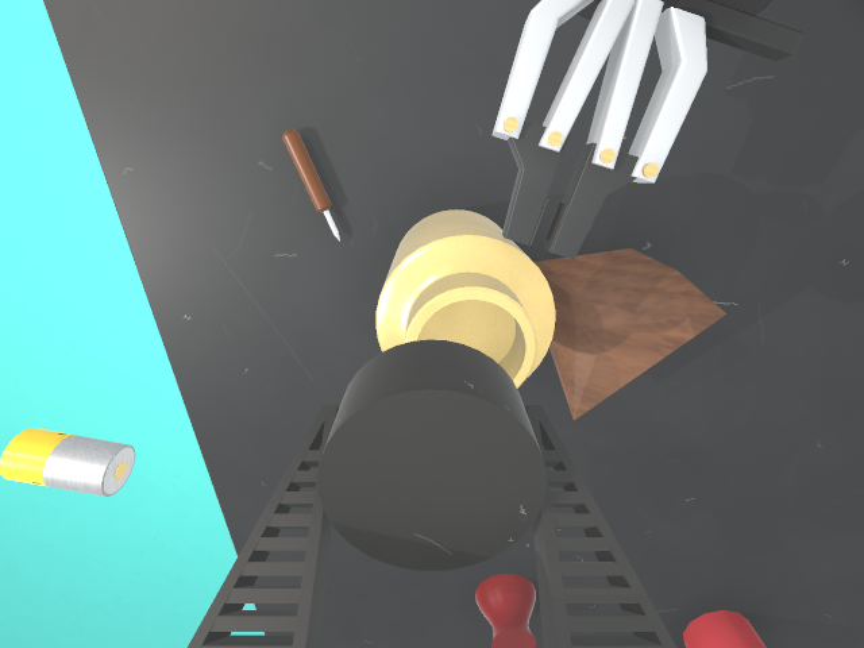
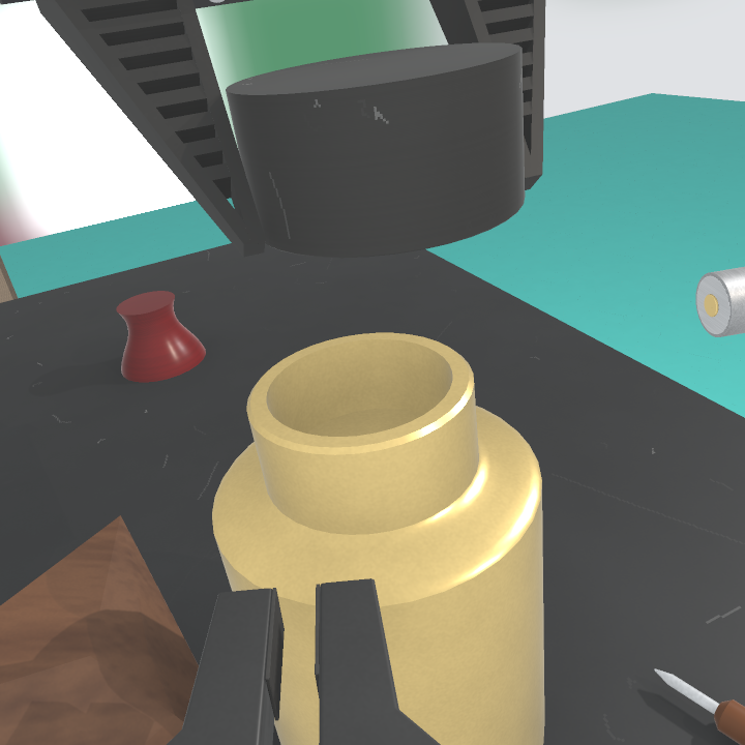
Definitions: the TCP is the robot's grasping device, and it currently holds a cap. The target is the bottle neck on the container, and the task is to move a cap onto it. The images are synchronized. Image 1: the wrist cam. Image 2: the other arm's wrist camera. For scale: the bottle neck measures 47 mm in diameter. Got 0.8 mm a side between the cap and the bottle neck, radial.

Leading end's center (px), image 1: (432,422)
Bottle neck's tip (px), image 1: (470,351)
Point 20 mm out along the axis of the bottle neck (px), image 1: (476,379)
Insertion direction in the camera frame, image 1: [0.00, -0.37, 0.93]
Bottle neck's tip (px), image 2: (358,382)
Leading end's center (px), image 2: (388,209)
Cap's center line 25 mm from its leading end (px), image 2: (372,73)
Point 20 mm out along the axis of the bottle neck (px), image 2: (344,293)
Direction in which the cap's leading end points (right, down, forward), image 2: [0.13, 0.86, 0.49]
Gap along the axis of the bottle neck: 31.6 mm
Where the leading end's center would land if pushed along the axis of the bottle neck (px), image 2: (405,350)
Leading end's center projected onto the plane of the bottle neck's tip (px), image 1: (432,371)
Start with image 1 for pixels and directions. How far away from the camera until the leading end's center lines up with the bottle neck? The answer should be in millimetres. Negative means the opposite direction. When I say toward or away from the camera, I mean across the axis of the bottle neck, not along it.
-6.4
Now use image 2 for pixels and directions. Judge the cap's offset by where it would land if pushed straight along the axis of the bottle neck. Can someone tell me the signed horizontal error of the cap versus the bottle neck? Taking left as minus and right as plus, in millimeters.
+10.8 mm
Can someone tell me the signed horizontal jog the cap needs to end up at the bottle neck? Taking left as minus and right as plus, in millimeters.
-10.8 mm
